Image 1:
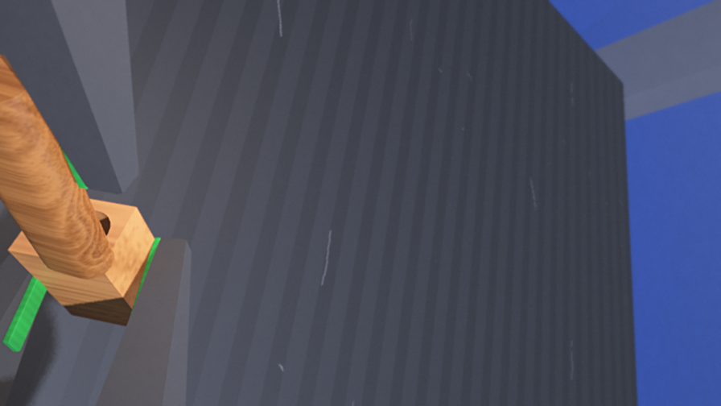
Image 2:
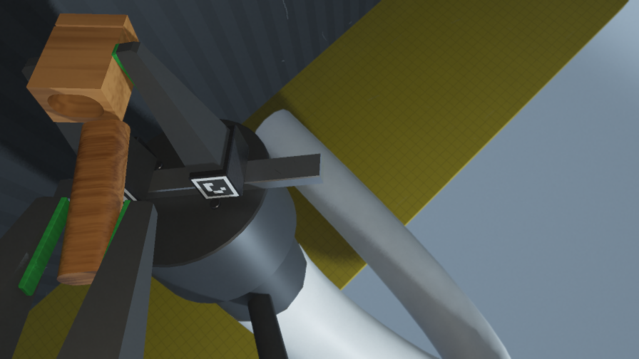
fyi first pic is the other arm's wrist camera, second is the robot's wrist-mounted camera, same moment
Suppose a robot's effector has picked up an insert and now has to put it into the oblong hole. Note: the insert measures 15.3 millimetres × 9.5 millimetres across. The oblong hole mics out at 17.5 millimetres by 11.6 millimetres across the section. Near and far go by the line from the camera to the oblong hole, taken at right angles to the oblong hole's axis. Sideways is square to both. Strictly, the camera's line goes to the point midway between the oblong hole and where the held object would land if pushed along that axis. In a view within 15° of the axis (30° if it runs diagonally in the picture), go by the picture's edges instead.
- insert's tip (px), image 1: (78, 256)
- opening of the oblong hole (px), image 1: (73, 228)
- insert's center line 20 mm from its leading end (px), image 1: (49, 204)
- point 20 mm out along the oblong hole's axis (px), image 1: (31, 172)
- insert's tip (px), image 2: (106, 128)
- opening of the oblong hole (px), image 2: (76, 106)
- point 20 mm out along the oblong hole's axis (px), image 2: (56, 157)
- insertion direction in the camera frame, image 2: [0.04, -0.86, 0.51]
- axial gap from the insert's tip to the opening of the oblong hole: 2.7 mm
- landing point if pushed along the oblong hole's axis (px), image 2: (108, 122)
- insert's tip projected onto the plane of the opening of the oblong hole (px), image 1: (83, 263)
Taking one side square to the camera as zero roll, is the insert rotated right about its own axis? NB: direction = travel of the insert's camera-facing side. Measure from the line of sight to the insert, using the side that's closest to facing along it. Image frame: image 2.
no
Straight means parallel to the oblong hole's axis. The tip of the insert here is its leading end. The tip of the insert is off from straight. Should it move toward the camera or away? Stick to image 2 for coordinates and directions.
toward
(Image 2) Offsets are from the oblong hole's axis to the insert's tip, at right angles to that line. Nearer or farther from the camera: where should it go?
nearer
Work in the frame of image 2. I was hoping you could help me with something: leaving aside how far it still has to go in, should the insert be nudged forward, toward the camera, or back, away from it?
forward
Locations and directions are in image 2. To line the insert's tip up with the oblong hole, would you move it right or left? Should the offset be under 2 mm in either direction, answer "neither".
left
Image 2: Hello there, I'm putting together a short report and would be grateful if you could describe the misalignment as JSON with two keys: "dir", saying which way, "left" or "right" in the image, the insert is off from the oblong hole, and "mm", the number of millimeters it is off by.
{"dir": "right", "mm": 10.6}
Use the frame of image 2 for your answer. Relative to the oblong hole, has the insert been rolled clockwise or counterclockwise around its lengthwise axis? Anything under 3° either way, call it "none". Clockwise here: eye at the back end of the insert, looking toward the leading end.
none
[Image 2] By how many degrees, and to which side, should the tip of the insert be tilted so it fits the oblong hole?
7.7° to the right
